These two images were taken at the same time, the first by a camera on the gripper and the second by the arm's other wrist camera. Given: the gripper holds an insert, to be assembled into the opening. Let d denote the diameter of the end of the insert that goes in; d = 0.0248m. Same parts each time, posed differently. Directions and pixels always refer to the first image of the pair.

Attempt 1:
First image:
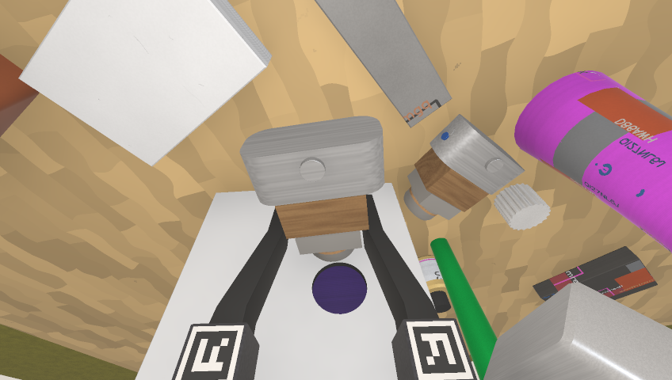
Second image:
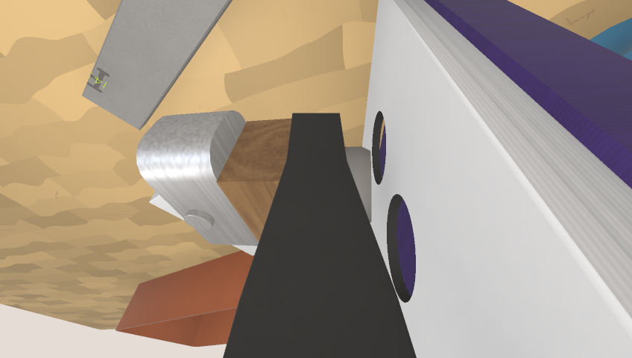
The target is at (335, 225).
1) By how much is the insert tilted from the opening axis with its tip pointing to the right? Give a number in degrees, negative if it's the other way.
6

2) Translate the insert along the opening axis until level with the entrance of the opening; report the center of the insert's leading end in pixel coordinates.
(334, 249)

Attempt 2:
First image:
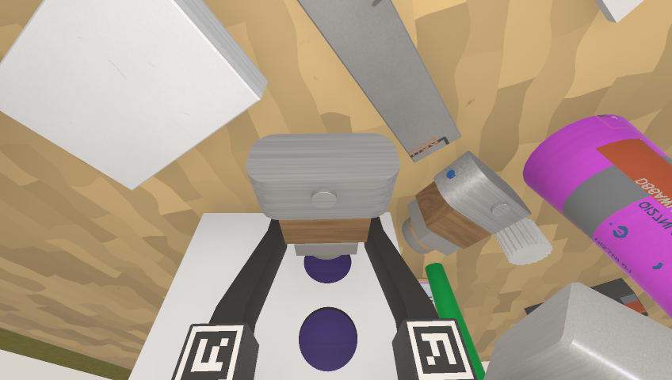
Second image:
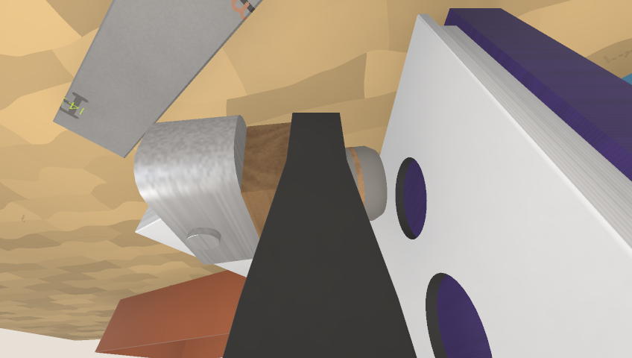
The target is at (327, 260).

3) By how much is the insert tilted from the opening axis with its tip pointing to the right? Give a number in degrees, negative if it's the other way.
1

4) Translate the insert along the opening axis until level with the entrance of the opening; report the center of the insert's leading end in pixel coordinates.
(327, 250)

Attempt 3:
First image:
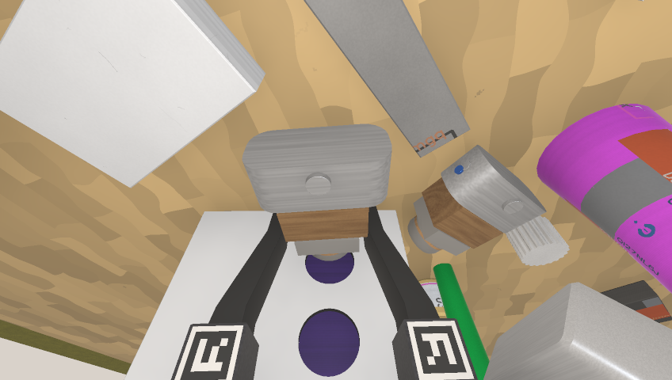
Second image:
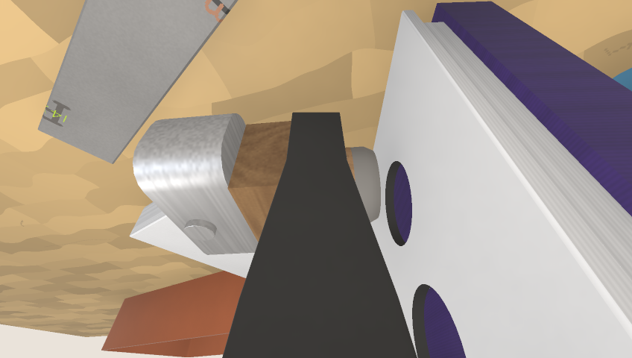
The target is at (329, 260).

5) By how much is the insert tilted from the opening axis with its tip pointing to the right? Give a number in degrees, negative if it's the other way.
4

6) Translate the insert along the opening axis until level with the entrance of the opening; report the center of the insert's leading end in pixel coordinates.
(330, 248)

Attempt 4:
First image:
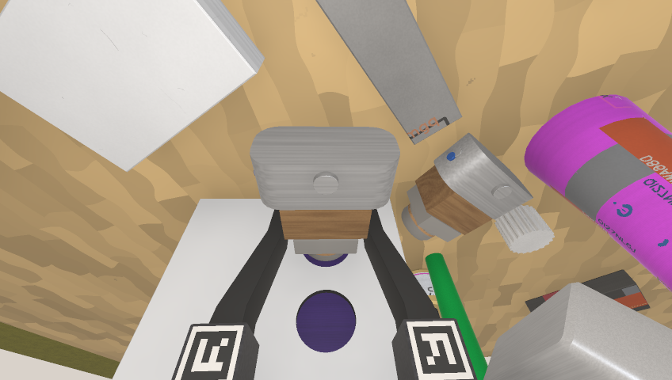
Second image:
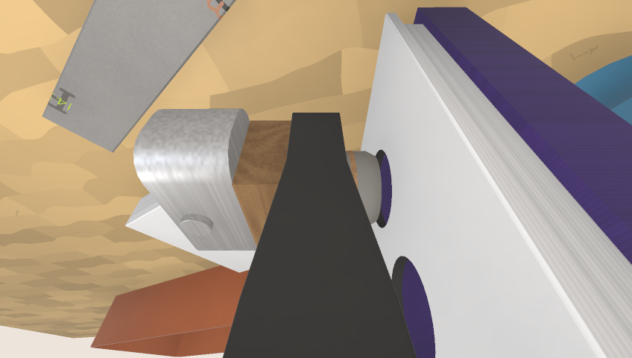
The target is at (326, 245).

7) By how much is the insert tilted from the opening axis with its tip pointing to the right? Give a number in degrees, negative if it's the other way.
0

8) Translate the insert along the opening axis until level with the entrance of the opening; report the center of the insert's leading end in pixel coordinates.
(326, 245)

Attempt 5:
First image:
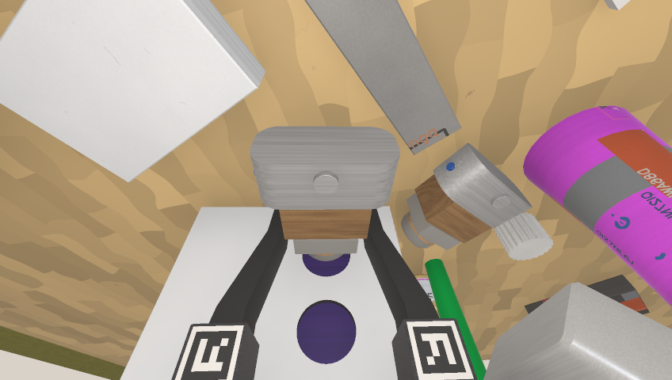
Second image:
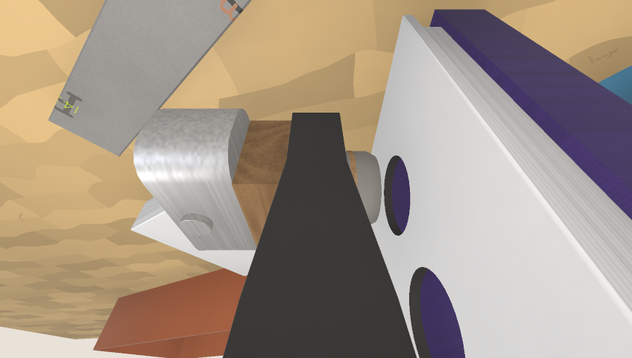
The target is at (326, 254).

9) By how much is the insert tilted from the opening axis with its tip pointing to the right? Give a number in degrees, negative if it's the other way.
0

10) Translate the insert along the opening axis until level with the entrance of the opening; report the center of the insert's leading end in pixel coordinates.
(326, 250)
